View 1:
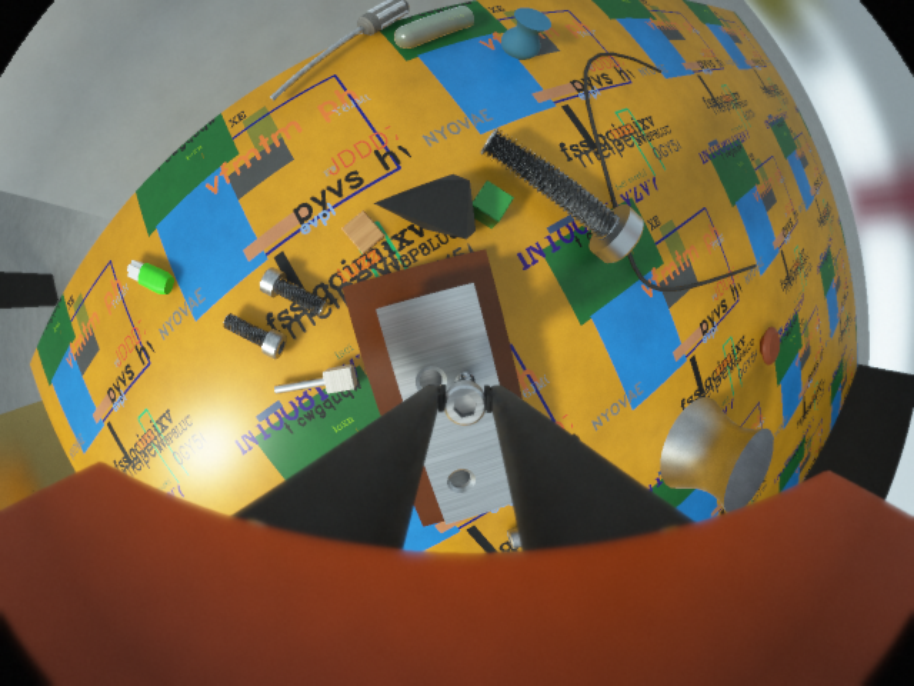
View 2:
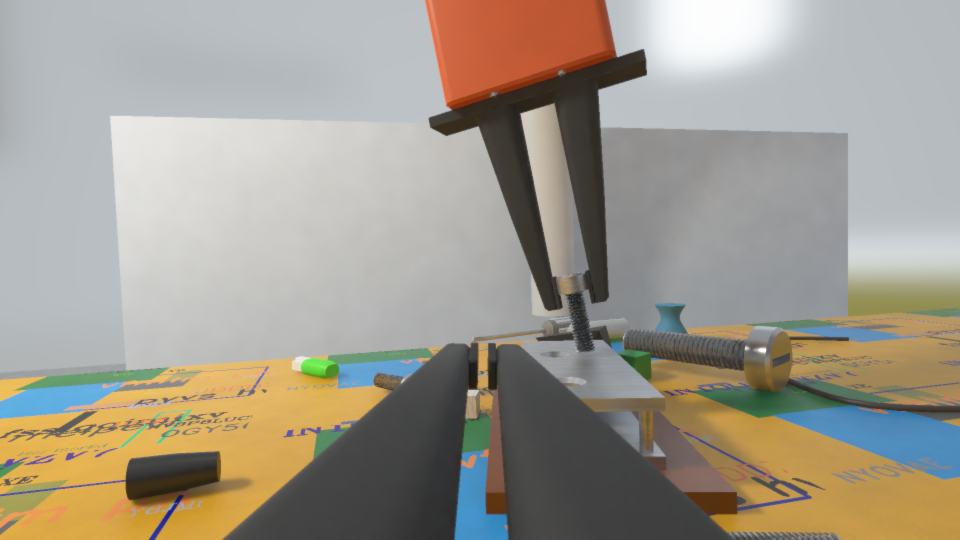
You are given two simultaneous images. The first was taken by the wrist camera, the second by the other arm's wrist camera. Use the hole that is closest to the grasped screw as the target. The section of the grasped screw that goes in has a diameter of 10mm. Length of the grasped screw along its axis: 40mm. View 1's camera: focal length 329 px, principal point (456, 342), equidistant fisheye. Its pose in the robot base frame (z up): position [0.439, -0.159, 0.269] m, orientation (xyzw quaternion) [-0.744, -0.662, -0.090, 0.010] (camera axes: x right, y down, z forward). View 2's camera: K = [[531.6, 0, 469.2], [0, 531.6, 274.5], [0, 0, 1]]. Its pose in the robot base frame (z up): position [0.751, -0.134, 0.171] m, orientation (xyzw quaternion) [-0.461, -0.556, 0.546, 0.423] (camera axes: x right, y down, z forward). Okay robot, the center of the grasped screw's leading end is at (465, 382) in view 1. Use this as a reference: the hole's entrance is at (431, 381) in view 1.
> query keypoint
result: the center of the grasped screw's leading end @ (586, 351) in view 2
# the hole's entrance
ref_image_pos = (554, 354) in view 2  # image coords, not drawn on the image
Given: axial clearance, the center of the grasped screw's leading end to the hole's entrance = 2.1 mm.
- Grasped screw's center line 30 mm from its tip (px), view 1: (465, 399)
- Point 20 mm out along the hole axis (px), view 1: (434, 392)
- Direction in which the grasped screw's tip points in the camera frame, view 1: [0.03, -0.10, 0.99]
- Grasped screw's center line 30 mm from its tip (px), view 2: (574, 293)
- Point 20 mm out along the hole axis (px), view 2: (553, 315)
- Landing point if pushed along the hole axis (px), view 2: (586, 355)
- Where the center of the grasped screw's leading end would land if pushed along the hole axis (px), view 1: (464, 381)

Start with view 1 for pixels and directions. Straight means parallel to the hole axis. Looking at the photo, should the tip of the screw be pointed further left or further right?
It should be pointed further left.

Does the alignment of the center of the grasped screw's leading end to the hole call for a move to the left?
Yes

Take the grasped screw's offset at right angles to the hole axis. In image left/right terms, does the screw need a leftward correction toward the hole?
Yes

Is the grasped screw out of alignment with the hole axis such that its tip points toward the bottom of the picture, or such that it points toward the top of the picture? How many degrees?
Down, 0.1°

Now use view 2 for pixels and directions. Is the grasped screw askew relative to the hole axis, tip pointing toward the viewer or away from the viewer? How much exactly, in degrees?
Toward, 1.5°

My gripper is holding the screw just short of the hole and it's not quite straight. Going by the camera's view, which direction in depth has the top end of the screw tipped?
Away from the camera
